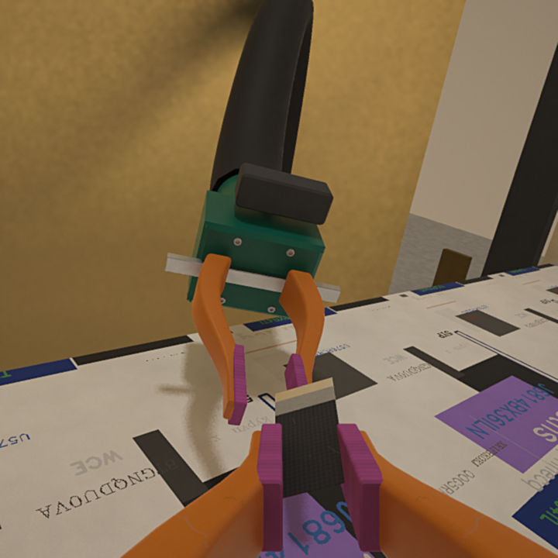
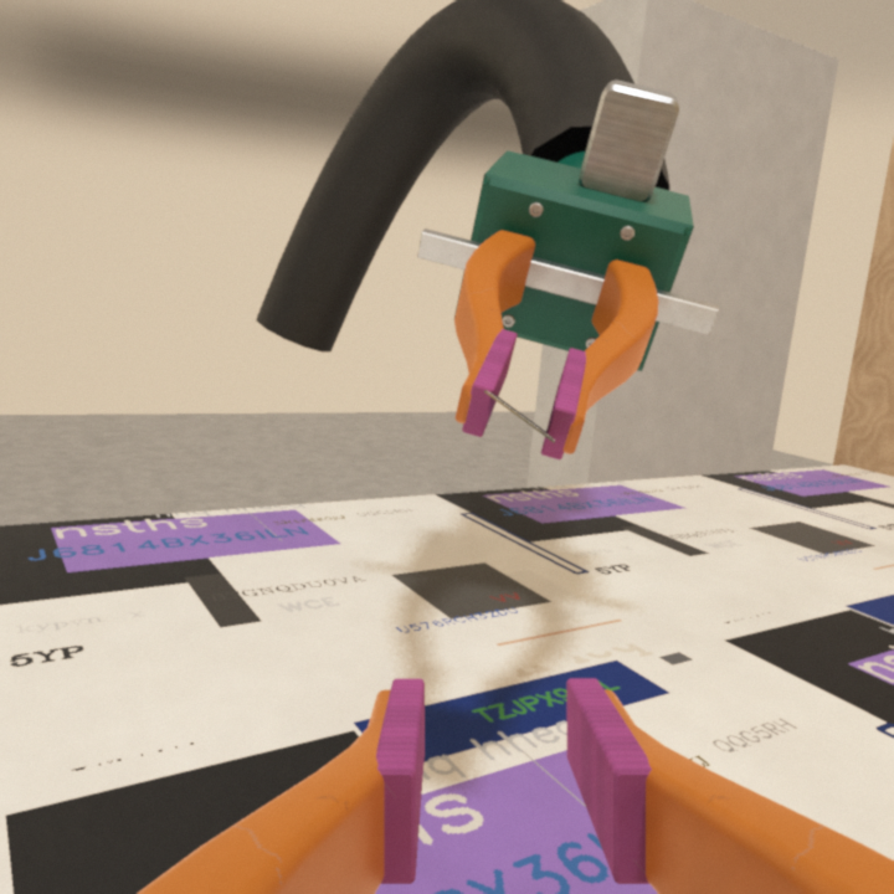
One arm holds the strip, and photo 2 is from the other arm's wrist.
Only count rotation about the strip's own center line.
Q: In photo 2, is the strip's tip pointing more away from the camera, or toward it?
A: toward

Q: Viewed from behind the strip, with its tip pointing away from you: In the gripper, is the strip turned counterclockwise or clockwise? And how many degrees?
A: counterclockwise, 20°

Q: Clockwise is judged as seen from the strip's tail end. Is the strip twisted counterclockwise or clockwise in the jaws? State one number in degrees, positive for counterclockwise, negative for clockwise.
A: 20
